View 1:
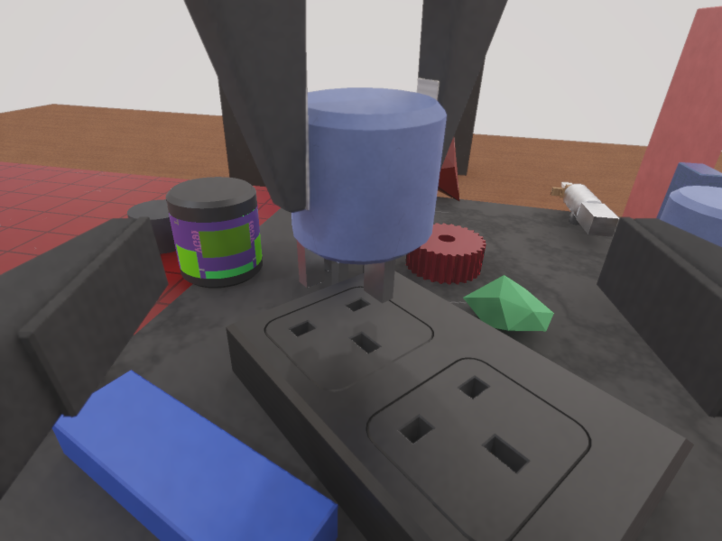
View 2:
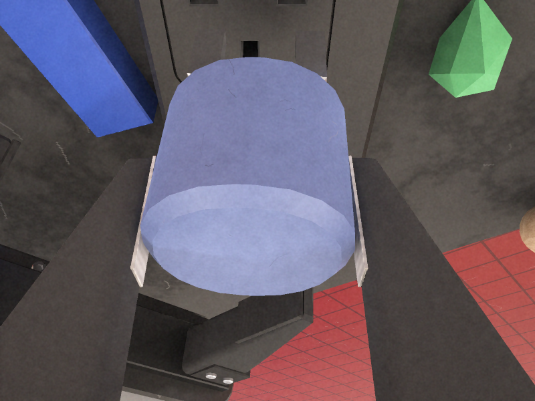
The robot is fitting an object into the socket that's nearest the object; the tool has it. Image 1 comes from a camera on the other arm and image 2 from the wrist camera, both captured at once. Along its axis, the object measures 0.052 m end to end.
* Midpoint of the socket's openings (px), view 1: (349, 329)
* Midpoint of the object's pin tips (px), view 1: (361, 284)
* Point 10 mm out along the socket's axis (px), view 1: (350, 303)
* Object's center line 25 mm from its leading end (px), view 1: (363, 205)
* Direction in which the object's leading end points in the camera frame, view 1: [-0.02, 0.85, 0.53]
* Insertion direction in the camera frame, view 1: [-0.03, 0.87, 0.49]
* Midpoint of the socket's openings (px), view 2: (248, 30)
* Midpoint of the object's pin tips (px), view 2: (261, 70)
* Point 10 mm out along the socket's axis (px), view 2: (247, 53)
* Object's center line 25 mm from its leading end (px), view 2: (255, 146)
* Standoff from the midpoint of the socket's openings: 15.9 mm
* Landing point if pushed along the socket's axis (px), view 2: (261, 33)
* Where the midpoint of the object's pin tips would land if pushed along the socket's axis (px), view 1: (359, 327)
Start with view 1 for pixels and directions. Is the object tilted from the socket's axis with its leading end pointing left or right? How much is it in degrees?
1° right
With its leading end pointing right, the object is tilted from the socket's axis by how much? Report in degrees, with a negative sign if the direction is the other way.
1
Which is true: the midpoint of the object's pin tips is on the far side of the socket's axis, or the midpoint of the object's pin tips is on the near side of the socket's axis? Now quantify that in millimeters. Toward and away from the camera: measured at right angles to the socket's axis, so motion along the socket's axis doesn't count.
1.6 mm to the far side
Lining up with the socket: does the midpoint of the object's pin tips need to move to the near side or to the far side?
Near side
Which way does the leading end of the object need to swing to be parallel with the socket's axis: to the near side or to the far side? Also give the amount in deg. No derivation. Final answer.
3° to the near side
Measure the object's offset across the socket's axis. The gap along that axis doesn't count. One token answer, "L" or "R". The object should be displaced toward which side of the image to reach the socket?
L
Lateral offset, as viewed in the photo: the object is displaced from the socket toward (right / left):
Right
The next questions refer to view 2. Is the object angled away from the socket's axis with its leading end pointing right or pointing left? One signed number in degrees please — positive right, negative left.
2
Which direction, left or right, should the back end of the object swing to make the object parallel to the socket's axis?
Right
